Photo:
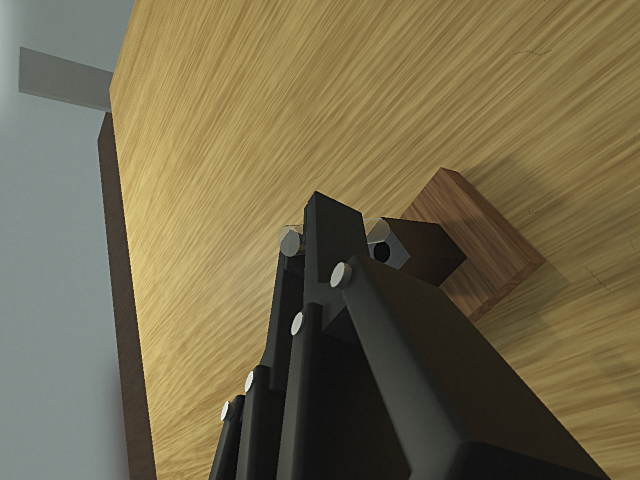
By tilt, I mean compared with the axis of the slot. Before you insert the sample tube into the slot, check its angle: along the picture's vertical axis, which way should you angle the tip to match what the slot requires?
Down
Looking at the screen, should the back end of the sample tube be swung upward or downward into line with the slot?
upward
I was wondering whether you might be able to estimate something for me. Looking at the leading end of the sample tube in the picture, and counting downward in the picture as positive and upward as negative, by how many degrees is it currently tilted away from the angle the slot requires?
-7°
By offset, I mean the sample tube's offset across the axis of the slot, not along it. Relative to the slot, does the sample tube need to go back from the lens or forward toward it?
Back from the lens, 16.2 mm.
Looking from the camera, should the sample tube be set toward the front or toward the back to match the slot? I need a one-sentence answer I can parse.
It should be set toward the back.
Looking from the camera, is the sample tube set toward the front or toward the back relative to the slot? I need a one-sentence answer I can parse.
It is set toward the front.
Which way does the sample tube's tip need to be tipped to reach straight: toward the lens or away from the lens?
Toward the lens, by 9°.
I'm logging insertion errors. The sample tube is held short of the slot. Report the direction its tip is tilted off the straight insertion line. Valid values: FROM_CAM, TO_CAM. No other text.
FROM_CAM
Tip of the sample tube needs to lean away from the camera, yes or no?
No
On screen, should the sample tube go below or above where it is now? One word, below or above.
below
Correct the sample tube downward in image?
Yes
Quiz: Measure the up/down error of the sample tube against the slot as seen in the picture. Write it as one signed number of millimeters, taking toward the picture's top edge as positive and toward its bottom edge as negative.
+8.8 mm
